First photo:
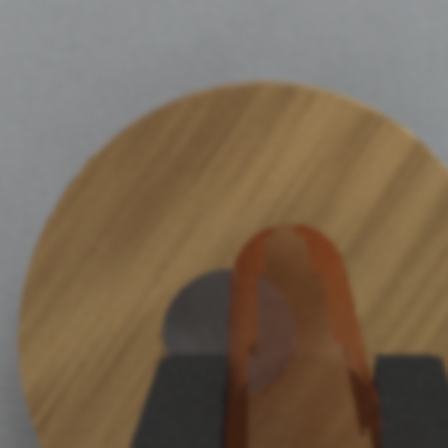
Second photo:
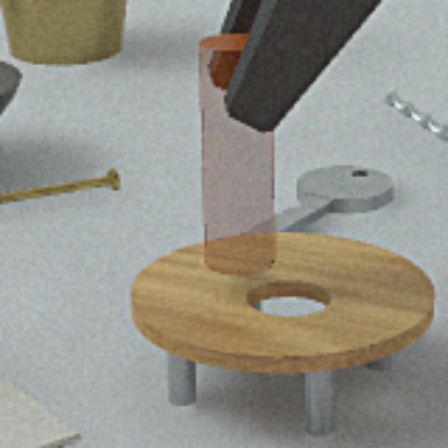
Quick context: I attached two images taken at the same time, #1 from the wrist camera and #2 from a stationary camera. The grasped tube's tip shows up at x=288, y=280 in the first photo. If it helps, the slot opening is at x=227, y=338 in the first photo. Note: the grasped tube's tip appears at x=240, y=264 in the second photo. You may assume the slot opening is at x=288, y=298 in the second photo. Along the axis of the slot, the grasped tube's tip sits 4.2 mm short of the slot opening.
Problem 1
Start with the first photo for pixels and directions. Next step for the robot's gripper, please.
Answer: Swing the grasped tube's tail end 2° left, pivoting on its tip. Move the grasped tube 5.9 mm left and 8.0 mm away from the camera. Then push it straight in.
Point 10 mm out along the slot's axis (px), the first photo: x=222, y=372
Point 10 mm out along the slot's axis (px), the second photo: x=288, y=244
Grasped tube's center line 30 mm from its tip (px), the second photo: x=237, y=98
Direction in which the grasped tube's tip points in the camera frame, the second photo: [0.02, 0.94, 0.33]
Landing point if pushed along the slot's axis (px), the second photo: x=240, y=286
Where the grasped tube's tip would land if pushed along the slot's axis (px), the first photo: x=289, y=268
